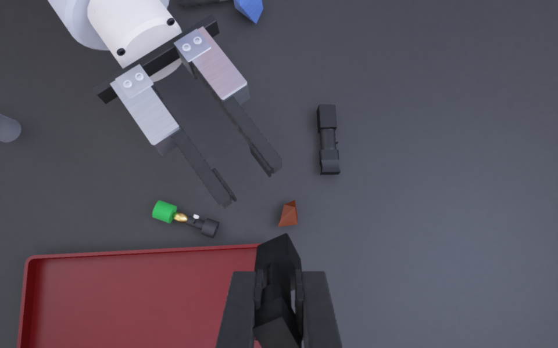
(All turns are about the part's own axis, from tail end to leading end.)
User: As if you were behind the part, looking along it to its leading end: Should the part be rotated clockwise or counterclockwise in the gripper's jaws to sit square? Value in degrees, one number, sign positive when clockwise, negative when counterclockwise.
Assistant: +26
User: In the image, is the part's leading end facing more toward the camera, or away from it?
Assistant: Away
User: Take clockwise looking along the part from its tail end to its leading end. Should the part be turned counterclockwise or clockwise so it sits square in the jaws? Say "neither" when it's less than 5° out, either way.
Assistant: Clockwise
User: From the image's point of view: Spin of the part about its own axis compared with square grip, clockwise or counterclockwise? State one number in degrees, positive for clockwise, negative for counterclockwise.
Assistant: -26
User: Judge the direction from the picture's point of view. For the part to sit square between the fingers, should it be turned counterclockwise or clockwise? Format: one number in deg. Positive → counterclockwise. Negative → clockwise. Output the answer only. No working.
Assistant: -26
